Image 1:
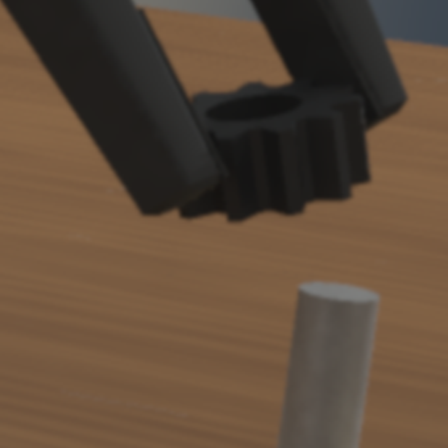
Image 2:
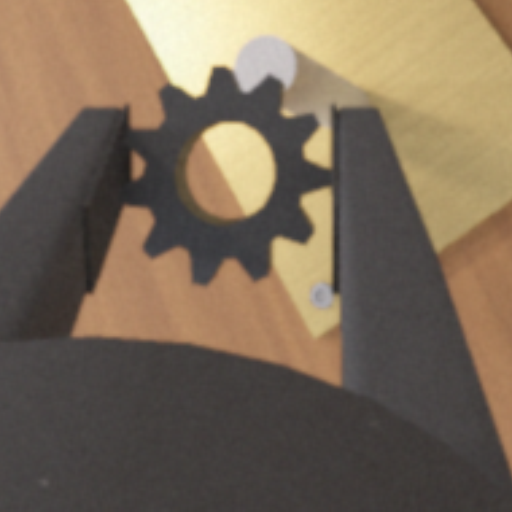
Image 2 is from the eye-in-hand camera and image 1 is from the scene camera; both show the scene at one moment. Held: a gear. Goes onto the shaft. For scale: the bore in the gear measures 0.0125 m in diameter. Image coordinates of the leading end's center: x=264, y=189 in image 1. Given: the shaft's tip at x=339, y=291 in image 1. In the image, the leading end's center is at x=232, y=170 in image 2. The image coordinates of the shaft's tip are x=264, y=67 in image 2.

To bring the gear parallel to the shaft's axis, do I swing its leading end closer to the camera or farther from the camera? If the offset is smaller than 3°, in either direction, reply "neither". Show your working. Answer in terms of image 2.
If it were straight, the gear would be seen about 20° from end-on
It's seen about 5° from end-on
Its tail end leans 20 - 5 = 15° closer to the camera, so its leading end points farther from the camera
Final answer: Closer

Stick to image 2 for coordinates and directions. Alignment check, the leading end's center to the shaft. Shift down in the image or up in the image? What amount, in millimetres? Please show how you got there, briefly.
Leading end at x=232, y=170, shaft at x=264, y=67
Gap along the axis ≈ 10.0 mm
Pushed straight on, it lands at x=255, y=174
Its miss has a component of 104.4 px down in the image
Scale that way ≈ 6.89 px/mm
Offset = 104.4 / 6.89 = 15.2 mm
Final answer: Up, 15.2 mm

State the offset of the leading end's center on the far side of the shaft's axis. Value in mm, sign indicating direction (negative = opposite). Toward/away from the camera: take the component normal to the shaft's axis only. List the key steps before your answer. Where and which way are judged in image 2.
Image 2: leading end at x=232, y=170, shaft at x=264, y=67
Image 1: leading end at x=264, y=189, shaft at x=339, y=291
Let g be the gap along the axis, d the offset away from image 2's camera, and s the offset downward in image 2
s ≈ 15.1 mm
In image 2 it looks -2.4 mm out along the axis: 0.35 g + 0.93 d - 0.13 s = -2.4
In image 1 it looks 12.0 mm out along the axis: 0.98 g + 0.1 d + 0.17 s = 12.0
Solving: g = 10.1 mm, d = -4.3 mm
Final answer: -4.3
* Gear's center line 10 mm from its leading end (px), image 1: x=254, y=116
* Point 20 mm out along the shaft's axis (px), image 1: x=360, y=137
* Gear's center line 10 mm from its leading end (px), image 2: x=225, y=172
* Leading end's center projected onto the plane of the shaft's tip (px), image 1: x=254, y=263
